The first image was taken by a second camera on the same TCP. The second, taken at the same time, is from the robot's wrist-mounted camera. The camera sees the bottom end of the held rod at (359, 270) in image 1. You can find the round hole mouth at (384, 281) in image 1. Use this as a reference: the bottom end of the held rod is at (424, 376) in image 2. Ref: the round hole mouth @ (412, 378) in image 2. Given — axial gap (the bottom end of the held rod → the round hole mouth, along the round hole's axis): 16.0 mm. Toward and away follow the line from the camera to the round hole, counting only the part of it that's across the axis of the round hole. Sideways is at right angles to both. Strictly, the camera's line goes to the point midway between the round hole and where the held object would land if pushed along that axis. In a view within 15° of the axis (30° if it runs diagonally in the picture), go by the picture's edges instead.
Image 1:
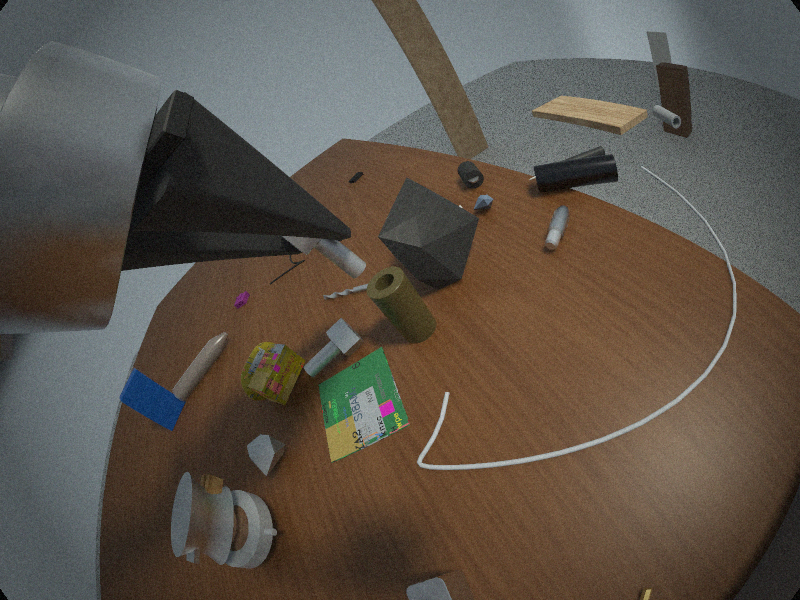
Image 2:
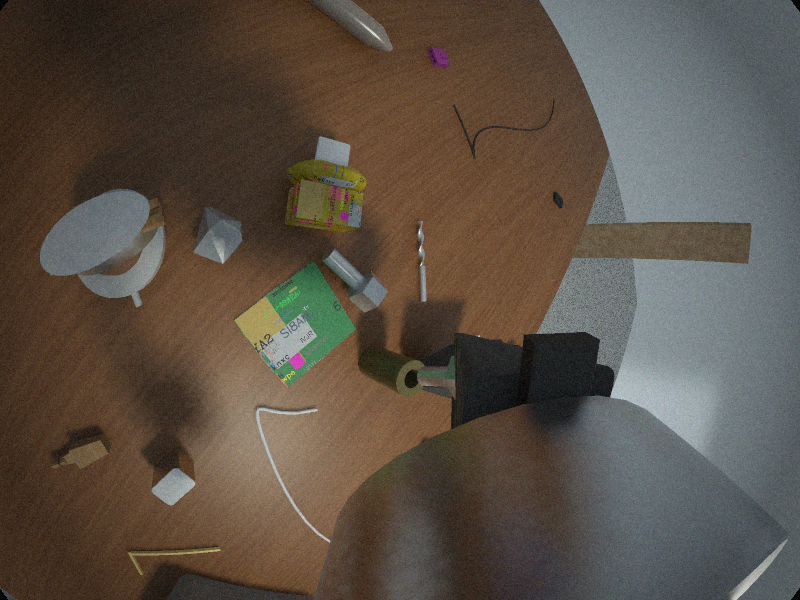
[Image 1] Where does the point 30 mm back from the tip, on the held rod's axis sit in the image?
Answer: (319, 238)
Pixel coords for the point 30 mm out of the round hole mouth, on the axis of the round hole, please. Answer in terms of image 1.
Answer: (357, 246)
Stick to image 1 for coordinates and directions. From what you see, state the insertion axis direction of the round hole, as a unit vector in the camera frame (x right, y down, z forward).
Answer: [0.47, 0.61, 0.64]
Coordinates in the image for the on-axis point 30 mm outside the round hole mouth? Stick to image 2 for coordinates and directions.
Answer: (444, 392)
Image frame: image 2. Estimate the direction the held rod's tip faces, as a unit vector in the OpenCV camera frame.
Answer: [-0.56, 0.19, 0.81]
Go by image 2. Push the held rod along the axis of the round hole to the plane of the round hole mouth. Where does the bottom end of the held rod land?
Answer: (408, 369)
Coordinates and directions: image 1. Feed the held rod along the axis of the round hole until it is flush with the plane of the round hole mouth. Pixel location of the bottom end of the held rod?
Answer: (373, 287)
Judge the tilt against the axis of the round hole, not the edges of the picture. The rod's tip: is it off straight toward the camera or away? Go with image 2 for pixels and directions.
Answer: Away, by 8.5°.
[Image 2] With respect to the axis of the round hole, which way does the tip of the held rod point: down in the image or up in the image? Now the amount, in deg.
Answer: Down, 12.5°
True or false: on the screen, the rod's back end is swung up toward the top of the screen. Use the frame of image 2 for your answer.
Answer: True
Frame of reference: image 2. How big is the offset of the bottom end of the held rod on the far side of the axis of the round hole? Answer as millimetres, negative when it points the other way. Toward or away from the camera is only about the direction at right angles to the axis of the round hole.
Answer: -6.3
